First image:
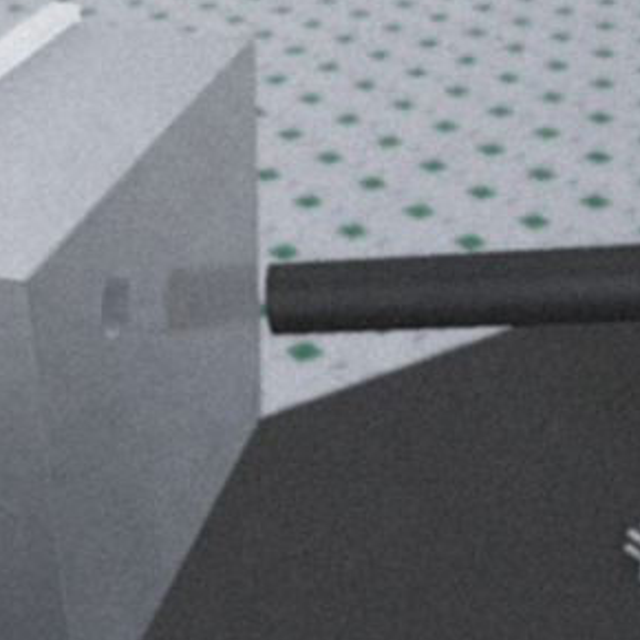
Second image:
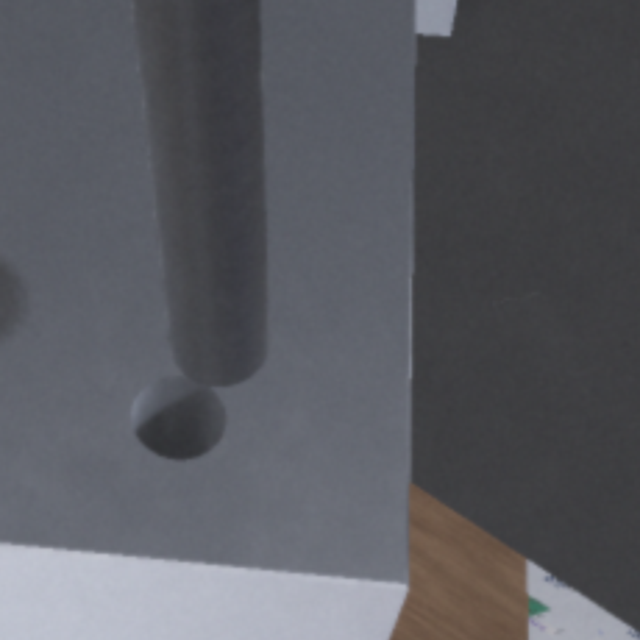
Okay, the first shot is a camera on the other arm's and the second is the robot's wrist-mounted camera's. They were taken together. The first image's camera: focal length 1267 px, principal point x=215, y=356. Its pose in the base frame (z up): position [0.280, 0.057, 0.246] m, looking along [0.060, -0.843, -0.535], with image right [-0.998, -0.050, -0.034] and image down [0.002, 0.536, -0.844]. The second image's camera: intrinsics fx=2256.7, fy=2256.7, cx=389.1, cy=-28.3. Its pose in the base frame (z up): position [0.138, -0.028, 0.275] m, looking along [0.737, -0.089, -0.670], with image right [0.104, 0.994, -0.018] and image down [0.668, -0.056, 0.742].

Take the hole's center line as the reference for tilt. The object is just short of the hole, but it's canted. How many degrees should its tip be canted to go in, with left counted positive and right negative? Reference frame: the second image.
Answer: +7°
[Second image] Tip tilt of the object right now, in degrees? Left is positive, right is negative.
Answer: -7°
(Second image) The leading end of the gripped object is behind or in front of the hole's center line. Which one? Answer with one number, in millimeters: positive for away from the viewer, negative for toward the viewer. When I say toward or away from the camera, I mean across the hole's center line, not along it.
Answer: -4
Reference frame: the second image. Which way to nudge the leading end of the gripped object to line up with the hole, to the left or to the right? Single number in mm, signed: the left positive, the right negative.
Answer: 2
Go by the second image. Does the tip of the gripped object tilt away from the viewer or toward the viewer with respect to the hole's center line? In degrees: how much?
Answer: 8 degrees away
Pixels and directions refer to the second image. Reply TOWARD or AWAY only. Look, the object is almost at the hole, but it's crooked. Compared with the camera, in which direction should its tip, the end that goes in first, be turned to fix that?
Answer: TOWARD
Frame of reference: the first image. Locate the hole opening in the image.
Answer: x=115, y=302
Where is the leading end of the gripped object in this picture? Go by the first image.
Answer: x=272, y=299
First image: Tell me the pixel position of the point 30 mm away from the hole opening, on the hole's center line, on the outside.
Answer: x=380, y=341
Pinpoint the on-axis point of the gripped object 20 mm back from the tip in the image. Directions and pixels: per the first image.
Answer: x=466, y=290
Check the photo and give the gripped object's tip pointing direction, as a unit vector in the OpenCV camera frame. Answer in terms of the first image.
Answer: [-0.97, 0.03, 0.24]
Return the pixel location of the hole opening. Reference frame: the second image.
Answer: x=179, y=417
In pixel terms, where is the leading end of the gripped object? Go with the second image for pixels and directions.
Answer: x=219, y=340
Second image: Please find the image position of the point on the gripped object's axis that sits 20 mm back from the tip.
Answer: x=210, y=214
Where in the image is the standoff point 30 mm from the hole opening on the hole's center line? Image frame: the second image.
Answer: x=222, y=209
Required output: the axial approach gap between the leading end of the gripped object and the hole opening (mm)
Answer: 19
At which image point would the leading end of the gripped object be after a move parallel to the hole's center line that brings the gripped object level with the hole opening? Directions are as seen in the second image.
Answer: x=192, y=462
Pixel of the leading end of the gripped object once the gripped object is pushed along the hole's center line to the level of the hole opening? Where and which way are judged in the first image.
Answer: x=107, y=276
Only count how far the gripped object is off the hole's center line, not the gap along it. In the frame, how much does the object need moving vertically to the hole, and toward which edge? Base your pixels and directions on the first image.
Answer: 3 mm, toward the bottom edge
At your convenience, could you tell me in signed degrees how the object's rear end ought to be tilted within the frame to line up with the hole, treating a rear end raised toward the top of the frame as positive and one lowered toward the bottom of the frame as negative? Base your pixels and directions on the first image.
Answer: -10°
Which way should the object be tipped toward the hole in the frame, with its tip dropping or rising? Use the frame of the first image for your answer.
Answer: rising
